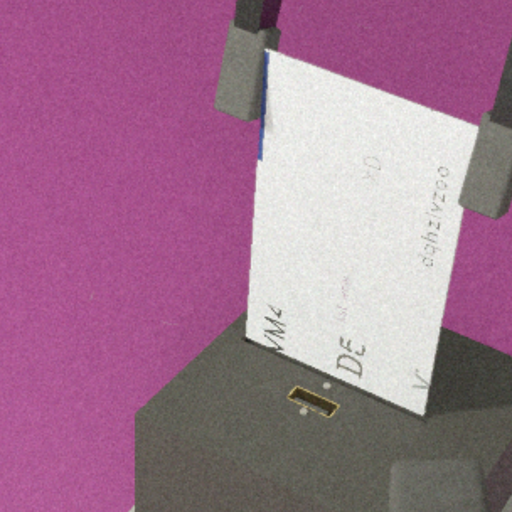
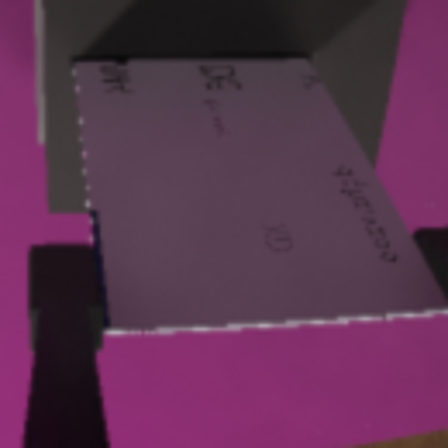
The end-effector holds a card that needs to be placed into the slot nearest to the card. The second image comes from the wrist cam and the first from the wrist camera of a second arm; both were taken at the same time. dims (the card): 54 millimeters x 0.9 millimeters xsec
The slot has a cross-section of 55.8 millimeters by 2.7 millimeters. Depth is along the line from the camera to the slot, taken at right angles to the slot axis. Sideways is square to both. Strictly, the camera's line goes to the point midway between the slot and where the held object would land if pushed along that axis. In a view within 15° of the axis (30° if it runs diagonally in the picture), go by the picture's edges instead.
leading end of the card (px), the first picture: (333, 374)
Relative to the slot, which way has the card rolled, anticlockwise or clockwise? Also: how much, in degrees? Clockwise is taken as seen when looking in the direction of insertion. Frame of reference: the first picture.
0°
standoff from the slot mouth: 0 mm
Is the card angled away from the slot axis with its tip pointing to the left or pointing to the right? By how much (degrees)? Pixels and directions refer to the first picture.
0°
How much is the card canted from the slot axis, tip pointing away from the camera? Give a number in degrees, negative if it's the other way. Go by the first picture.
0
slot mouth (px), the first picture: (335, 376)
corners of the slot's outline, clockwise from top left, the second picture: (73, 57), (313, 54), (312, 65), (73, 68)
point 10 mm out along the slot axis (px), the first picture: (339, 348)
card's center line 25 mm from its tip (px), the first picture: (342, 301)
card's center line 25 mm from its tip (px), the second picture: (213, 116)
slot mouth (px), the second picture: (196, 61)
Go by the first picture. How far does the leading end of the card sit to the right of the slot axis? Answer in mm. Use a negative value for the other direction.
-1
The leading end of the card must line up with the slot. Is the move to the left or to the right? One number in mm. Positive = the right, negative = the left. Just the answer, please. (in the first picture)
1
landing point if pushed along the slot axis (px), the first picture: (333, 375)
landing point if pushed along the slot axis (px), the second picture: (193, 61)
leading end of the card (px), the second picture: (193, 61)
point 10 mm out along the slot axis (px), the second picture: (204, 81)
